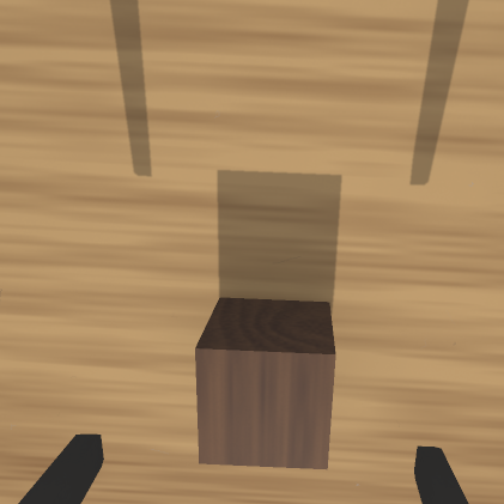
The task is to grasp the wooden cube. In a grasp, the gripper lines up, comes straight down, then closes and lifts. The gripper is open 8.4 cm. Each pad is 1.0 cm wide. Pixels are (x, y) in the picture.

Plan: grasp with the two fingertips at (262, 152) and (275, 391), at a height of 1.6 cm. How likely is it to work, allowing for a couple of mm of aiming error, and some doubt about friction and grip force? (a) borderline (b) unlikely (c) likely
b
